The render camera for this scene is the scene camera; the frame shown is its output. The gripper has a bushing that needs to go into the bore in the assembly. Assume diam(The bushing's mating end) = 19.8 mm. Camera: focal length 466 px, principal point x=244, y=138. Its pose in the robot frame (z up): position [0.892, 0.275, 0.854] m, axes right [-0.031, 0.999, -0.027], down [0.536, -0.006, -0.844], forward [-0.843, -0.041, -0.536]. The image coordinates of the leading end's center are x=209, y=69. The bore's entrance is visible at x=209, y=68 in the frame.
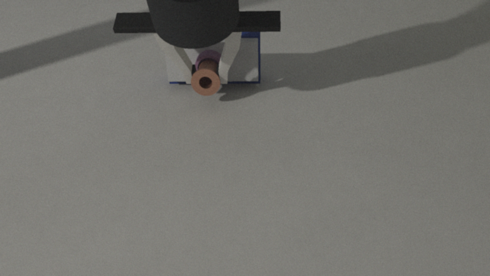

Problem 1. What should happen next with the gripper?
It's lined up and straight, so push it straight in.

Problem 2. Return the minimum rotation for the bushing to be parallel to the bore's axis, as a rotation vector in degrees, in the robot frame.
[0, 0, 0]

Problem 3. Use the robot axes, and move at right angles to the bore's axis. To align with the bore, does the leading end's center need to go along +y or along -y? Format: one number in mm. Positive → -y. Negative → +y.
0

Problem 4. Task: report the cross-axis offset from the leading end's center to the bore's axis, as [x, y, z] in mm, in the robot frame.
[0.0, 0.0, 0.7]

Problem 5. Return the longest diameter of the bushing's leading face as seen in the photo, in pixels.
21 px

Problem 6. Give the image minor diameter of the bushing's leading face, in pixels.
19 px

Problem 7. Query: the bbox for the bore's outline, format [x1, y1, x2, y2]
[197, 57, 220, 79]

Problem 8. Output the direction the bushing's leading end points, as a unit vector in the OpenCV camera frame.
[0.05, -0.54, 0.84]

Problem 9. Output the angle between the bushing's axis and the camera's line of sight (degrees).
25 degrees

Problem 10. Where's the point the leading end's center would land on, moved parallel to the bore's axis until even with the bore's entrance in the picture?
x=209, y=69

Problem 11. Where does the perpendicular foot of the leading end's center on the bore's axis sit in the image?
x=208, y=69
